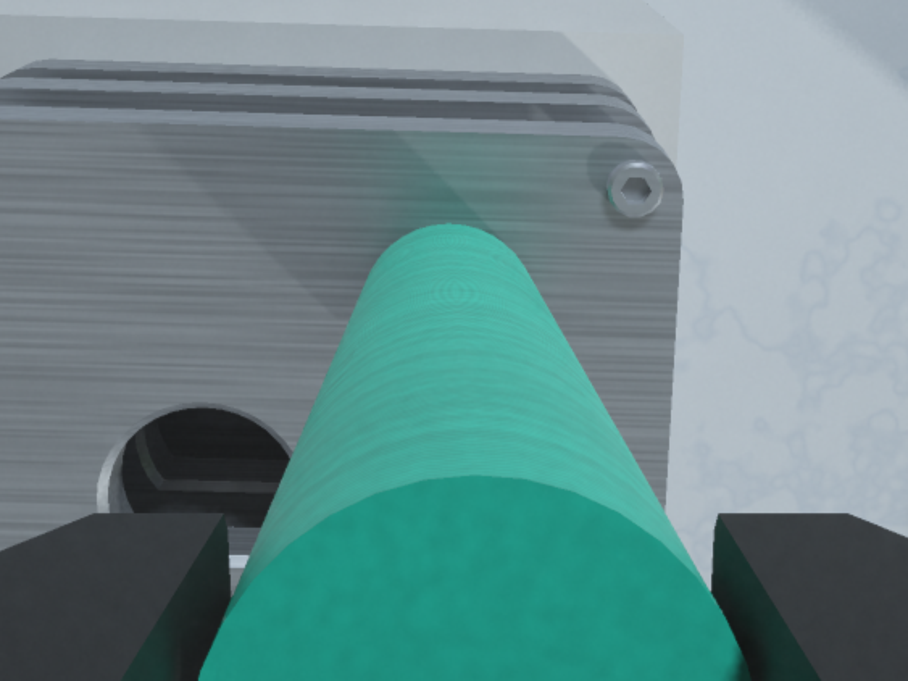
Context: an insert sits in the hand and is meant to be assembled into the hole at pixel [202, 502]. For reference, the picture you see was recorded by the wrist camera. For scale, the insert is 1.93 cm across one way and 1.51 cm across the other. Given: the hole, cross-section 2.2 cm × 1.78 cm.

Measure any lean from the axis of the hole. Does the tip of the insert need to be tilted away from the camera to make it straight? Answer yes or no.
no

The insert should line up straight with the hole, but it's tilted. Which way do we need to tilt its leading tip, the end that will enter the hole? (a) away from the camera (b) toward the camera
b

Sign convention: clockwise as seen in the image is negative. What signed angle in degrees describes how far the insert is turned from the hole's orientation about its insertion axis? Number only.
2

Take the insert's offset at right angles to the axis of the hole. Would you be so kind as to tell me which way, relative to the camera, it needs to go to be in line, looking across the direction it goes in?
Away from the camera

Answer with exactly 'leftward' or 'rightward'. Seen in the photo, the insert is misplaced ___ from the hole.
rightward

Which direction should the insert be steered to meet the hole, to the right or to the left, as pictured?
It should be steered to the left.

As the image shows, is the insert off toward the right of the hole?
Yes
